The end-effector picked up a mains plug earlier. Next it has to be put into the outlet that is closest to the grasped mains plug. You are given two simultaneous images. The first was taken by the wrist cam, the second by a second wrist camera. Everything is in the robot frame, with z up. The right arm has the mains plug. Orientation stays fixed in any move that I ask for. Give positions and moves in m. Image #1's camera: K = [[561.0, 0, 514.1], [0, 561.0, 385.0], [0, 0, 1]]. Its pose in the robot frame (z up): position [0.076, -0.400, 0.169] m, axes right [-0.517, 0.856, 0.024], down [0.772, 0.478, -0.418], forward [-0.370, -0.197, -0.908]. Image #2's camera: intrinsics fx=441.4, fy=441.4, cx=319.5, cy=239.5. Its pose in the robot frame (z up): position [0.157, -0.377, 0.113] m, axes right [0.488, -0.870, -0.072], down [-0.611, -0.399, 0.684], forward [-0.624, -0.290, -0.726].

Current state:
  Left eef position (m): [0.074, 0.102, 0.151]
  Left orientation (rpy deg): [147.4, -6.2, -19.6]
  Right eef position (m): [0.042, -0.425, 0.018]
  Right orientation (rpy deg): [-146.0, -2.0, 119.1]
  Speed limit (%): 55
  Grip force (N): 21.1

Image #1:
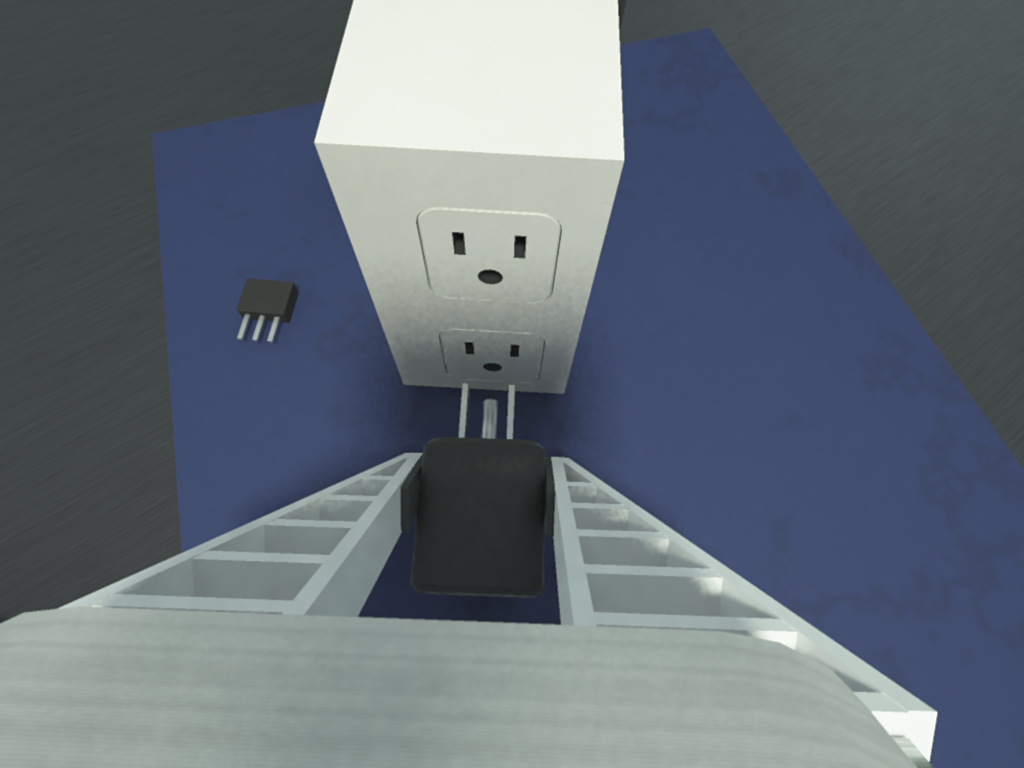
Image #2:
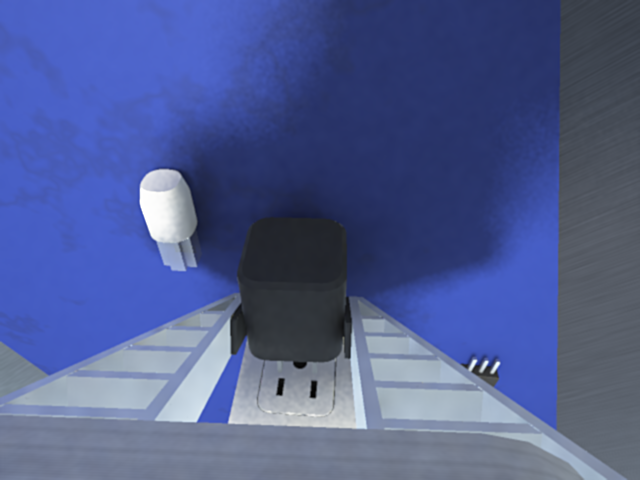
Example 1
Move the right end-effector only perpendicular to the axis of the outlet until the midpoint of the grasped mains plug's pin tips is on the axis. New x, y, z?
[0.042, -0.425, 0.021]
